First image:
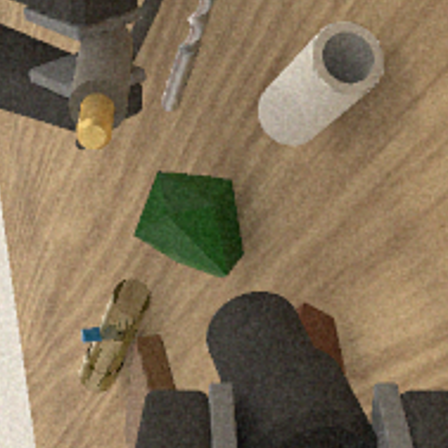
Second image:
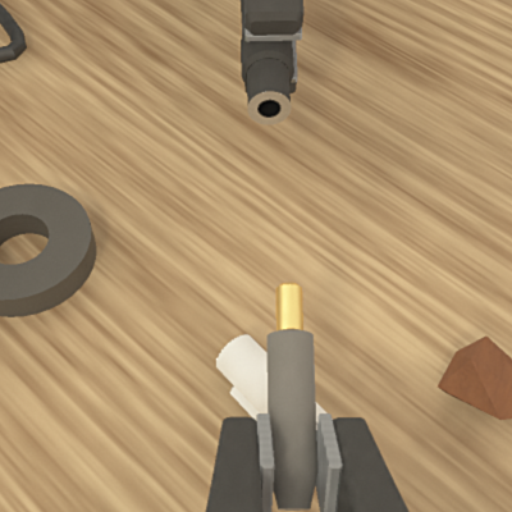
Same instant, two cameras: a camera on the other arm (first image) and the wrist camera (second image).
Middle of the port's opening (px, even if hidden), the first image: [253, 332]
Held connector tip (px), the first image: [93, 136]
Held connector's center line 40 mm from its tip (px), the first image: [107, 40]
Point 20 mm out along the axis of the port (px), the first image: [215, 249]
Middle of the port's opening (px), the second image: [269, 108]
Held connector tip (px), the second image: [288, 285]
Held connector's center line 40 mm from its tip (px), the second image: [293, 481]
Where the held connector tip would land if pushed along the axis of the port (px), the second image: [277, 77]
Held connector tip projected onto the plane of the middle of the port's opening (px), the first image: [168, 355]
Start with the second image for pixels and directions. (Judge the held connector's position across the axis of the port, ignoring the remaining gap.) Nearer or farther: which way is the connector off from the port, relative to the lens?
Nearer
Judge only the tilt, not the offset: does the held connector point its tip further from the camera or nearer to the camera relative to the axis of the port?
Nearer
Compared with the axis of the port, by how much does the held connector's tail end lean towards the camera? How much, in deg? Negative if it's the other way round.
-11.6
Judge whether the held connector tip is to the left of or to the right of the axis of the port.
Right
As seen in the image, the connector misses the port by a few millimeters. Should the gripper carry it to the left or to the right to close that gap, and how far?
To the left, 2.5 mm
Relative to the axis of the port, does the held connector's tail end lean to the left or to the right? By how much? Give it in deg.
Left, 1.4°
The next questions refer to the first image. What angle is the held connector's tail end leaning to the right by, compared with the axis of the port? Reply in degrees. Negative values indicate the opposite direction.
11.3
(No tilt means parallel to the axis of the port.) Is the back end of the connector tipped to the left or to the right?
right
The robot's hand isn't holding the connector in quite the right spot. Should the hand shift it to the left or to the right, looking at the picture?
It should shift it to the right.
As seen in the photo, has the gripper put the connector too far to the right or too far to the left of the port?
It has put it too far to the left.
